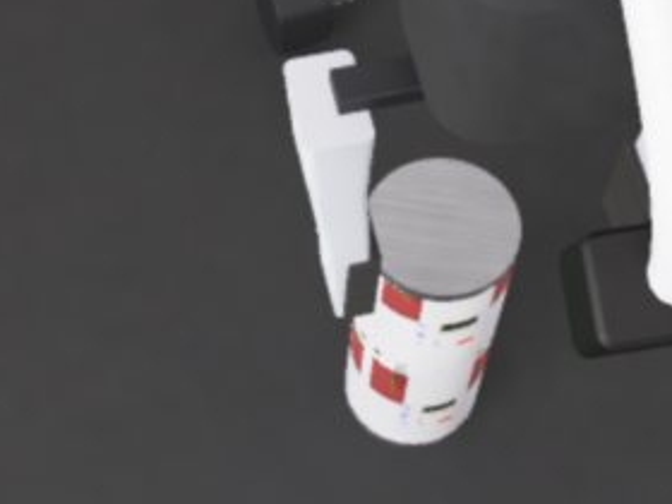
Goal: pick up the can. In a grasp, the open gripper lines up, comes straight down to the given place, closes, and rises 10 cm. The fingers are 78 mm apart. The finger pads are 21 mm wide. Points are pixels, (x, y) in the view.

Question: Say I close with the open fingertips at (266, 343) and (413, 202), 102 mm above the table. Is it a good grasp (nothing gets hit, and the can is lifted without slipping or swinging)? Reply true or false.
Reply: false
